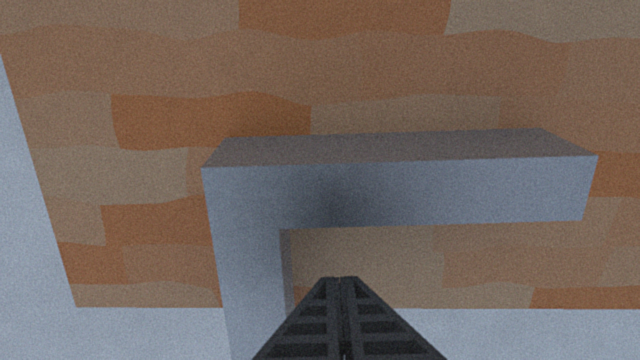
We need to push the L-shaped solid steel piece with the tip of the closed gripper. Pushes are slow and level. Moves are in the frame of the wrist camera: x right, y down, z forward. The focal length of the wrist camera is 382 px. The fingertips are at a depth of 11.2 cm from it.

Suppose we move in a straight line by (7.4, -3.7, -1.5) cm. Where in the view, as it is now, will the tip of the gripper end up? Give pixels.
(634, 157)

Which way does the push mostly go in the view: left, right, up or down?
right

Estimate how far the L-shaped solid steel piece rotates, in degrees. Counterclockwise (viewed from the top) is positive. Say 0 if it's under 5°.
11

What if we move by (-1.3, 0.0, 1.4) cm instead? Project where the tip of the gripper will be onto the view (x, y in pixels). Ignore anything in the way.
(297, 273)

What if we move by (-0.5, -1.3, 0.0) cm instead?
(321, 242)
